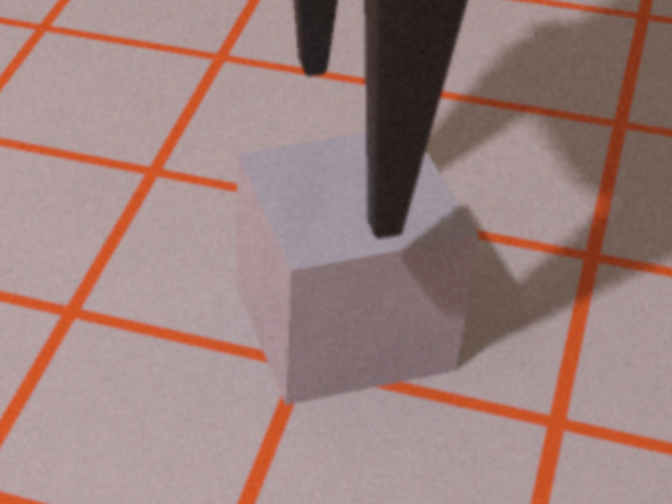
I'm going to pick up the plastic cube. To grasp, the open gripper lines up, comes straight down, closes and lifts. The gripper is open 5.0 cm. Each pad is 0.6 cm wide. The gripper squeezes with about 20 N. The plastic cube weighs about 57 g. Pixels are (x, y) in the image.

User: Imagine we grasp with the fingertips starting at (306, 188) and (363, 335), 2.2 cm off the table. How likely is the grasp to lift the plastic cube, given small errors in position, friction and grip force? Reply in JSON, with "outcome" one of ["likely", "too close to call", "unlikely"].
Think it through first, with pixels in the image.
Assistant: Way in: clear.
The fingers overlap it by 1.8 cm from their tips.
Width at the pads: 3.9 cm
Once gripped, the pads press on it head-on.
Weight: about 57 g
Center of mass: (347, 263), 0.3 cm horizontally from the middle of where it's gripped
The pads can hold that.
Answer: {"outcome": "likely"}
